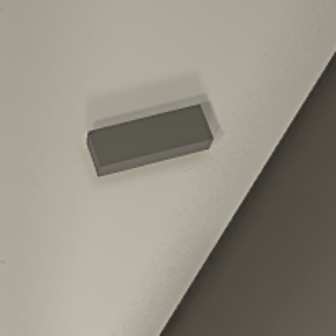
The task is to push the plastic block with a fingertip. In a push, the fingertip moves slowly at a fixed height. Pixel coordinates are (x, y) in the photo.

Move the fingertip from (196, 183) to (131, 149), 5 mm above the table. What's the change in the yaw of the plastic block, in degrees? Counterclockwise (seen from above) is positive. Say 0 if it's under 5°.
-19
